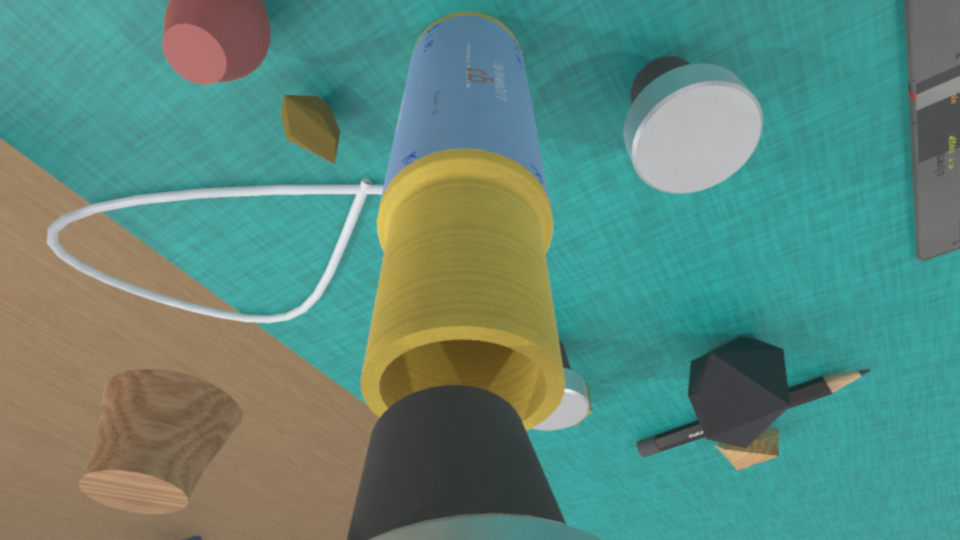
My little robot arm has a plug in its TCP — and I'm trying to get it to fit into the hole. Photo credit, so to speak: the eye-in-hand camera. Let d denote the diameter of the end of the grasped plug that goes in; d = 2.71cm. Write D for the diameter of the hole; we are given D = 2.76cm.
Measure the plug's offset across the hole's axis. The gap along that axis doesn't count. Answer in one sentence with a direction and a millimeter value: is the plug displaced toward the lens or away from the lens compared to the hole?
It is displaced 2.9 mm toward the lens.

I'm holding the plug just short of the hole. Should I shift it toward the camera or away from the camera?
I should shift it away from the camera.

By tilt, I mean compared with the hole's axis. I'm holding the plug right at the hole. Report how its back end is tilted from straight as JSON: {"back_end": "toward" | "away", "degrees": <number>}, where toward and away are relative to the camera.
{"back_end": "toward", "degrees": 14}

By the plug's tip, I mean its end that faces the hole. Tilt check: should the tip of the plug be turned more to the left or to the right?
right

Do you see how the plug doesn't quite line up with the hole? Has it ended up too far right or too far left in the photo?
It's ended up too far left.
